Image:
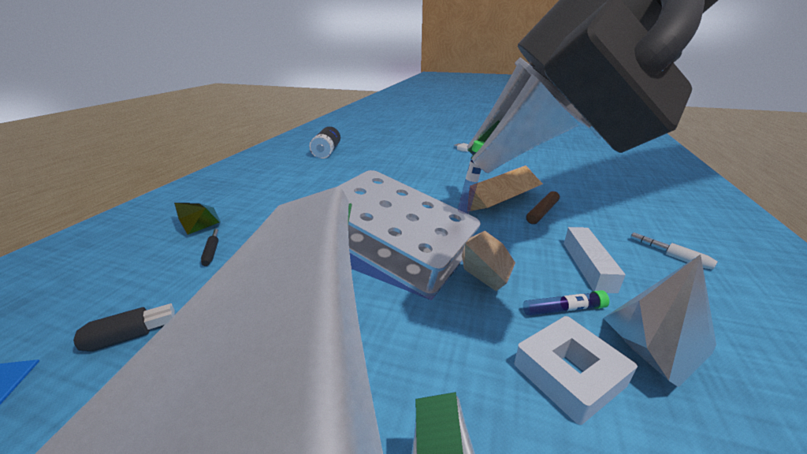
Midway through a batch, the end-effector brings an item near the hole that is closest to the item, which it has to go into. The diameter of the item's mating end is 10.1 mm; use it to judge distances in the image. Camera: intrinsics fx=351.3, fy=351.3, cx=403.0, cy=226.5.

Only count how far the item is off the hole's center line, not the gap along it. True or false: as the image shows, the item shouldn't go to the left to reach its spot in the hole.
False
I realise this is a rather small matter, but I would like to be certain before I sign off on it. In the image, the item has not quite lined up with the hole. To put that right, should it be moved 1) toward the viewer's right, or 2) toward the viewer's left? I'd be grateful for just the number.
2
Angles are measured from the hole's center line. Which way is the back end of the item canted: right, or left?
It's canted left.
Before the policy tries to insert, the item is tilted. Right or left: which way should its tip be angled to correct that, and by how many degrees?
Left, 3.3 degrees
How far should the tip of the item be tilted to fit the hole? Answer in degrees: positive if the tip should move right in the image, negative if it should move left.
-3.3°
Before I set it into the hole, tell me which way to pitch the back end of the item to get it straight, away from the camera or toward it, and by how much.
Toward the camera by 7.7°
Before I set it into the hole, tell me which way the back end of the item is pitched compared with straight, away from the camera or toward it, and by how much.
Away from the camera by 7.7°
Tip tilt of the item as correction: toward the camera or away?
As correction, the tip should be tilted 7.7° away from the camera.
